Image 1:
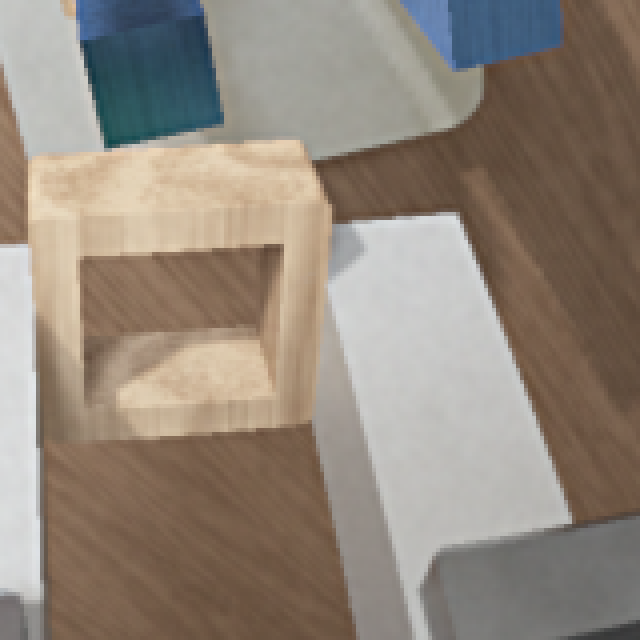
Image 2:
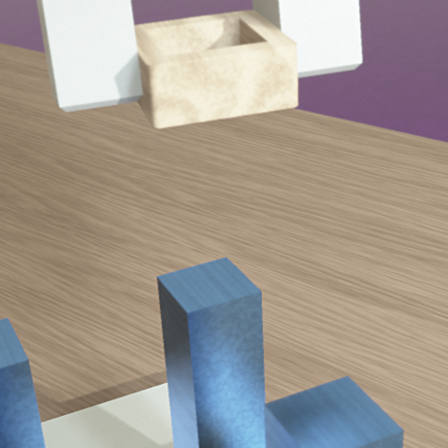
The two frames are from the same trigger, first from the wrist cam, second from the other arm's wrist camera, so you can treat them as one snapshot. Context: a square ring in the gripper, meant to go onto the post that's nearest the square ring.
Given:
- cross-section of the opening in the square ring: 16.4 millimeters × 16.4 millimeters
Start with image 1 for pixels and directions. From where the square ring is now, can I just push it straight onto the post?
Not yet. Twist the square ring 10° counterclockwise, as seen from its tail end. Move the square ring 2.1 mm right and 0.7 mm away from the camera. Then push it straight on.
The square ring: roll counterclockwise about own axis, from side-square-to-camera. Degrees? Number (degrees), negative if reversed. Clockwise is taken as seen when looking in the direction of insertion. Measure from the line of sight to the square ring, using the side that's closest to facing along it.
-8
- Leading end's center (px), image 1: (168, 261)
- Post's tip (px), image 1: (153, 83)
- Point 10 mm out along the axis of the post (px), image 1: (162, 123)
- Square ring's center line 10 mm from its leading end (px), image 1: (181, 329)
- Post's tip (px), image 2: (207, 283)
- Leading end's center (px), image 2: (208, 95)
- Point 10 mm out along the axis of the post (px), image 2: (204, 237)
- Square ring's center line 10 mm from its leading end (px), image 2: (204, 37)
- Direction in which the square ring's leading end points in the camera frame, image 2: [0.07, 0.87, 0.49]
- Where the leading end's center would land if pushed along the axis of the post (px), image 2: (219, 282)
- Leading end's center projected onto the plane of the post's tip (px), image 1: (135, 82)
